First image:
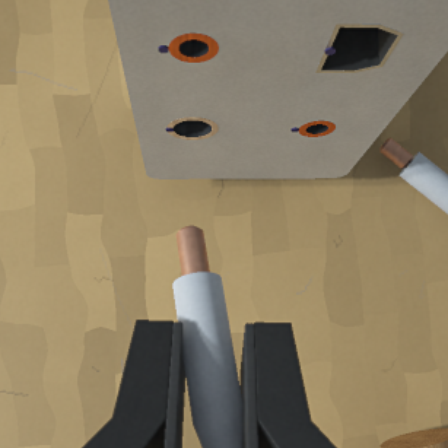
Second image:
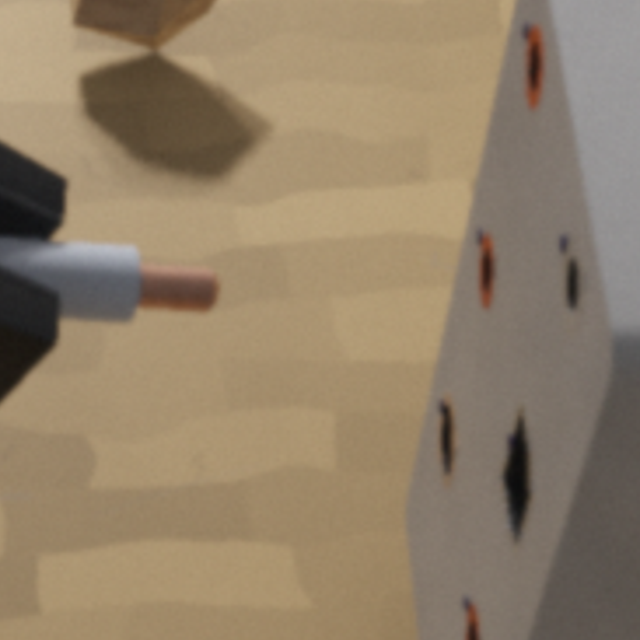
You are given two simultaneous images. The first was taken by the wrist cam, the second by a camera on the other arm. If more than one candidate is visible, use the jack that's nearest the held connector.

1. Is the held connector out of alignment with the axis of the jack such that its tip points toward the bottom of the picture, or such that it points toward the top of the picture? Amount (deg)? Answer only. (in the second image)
3° down
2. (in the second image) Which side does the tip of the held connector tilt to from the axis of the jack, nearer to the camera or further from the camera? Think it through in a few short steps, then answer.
If it were straight, the held connector would be seen about 86° from end-on
It's seen about 72° from end-on
Its back end leans 86 - 72 = 14° nearer to the camera, so its tip points further from the camera
Answer: Further
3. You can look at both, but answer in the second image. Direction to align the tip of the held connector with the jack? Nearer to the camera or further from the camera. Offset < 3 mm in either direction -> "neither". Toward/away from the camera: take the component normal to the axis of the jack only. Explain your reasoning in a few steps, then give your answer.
The second image: tip at (214, 291), jack at (486, 271)
The first image: tip at (189, 230), jack at (193, 48)
Let g be the gap along the axis, d the offset away from the second image's camera, and s the offset downward in the second image
s ≈ 2.6 mm
In the second image it looks 33.4 mm out along the axis: 0.98 g + 0.19 d = 33.4
In the first image it looks -1.9 mm across the axis (right is positive): -0.67 d + 0.74 s = -1.9
Solving: g = 33.0 mm, d = 5.7 mm
Answer: Nearer
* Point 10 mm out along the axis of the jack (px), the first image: (195, 100)
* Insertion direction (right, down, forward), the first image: [-0.03, -1.00, 0.03]
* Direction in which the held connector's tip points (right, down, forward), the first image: [-0.16, -0.96, 0.24]
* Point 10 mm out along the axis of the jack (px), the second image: (405, 270)
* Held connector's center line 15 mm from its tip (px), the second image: (98, 283)
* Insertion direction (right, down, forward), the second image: [1.00, 0.00, 0.04]
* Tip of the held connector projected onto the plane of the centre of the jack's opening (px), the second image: (477, 292)
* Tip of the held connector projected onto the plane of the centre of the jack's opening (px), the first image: (184, 66)
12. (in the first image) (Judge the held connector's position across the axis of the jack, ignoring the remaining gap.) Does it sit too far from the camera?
Yes.
